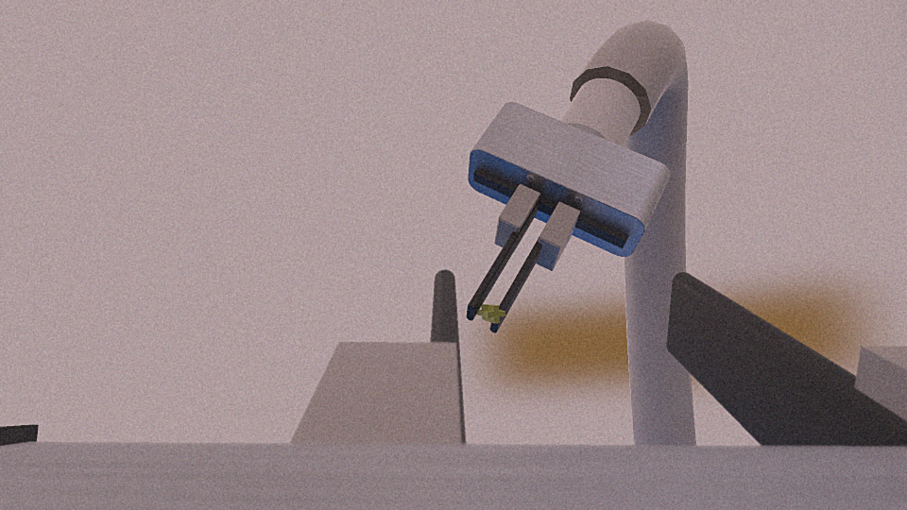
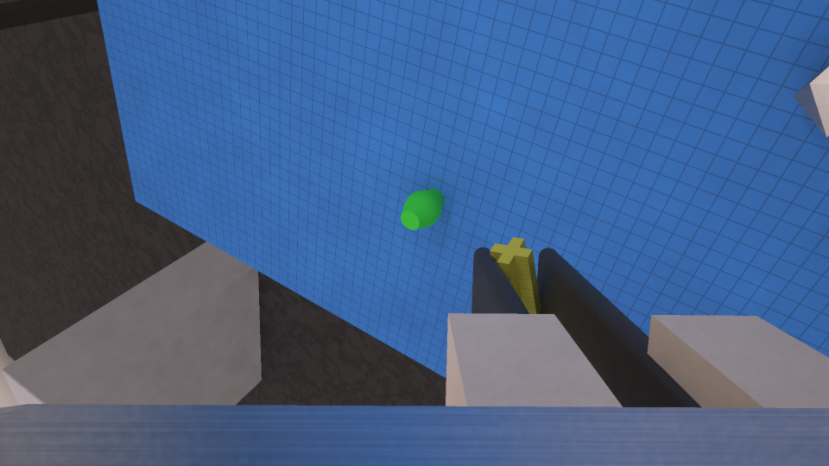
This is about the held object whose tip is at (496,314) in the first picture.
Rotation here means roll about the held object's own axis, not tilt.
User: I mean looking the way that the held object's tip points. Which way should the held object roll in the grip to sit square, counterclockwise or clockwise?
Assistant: Counterclockwise

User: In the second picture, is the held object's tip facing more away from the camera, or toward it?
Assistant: Away

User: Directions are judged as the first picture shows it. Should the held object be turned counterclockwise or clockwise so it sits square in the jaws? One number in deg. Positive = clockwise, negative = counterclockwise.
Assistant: +31

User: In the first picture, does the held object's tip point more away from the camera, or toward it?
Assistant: Toward

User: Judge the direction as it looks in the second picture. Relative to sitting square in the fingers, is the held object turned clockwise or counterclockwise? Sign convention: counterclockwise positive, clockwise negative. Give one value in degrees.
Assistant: -31
